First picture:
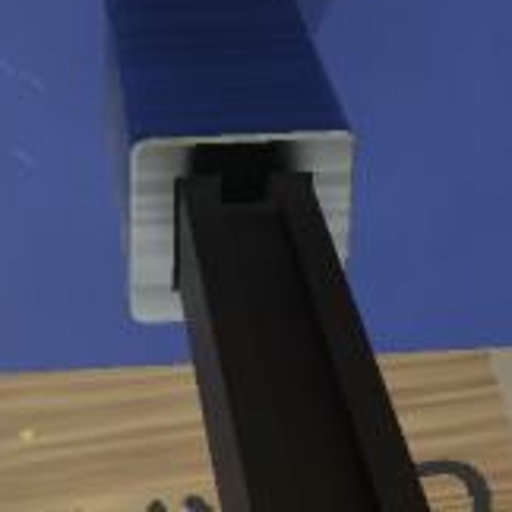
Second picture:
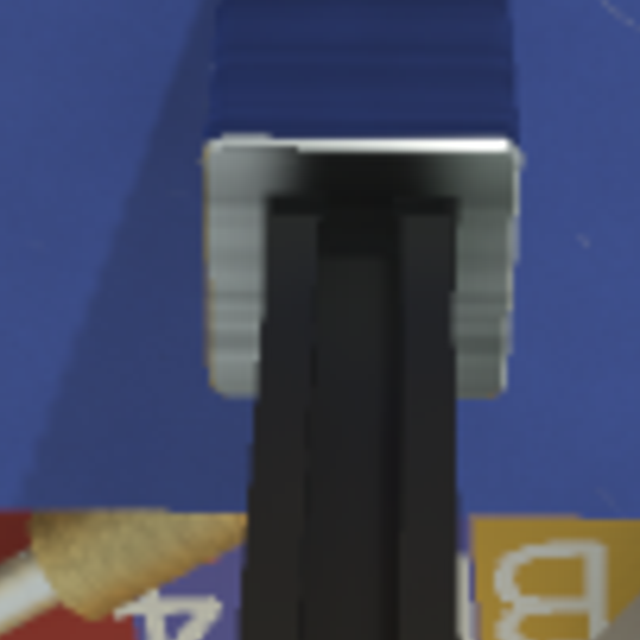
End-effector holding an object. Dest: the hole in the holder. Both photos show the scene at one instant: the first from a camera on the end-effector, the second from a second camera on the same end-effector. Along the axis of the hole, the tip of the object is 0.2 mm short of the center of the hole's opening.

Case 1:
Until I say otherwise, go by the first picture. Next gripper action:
It's lined up and straight, so slide it straight in.
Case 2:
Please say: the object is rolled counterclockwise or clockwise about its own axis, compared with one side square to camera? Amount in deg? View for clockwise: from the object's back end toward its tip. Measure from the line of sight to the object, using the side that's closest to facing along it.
14° clockwise
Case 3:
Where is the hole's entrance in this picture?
(242, 232)
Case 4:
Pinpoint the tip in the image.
(242, 230)
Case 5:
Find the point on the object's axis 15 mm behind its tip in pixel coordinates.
(279, 366)
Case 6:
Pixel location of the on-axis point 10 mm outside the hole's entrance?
(264, 317)
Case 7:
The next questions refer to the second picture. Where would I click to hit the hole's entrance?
(358, 277)
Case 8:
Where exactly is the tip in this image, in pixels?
(359, 284)
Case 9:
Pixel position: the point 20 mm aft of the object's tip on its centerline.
(353, 481)
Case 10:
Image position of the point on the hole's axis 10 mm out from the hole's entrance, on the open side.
(357, 371)
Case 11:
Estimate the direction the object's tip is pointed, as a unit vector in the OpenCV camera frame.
[0.05, -0.67, 0.74]
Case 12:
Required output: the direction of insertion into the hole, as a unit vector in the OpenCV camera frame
[0.05, -0.68, 0.74]
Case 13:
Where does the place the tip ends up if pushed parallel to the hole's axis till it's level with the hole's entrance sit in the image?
(359, 282)
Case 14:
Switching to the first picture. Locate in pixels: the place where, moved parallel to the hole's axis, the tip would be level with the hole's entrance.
(241, 228)
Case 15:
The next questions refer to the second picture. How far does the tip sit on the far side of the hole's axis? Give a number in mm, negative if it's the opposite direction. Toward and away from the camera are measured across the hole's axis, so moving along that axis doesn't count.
0
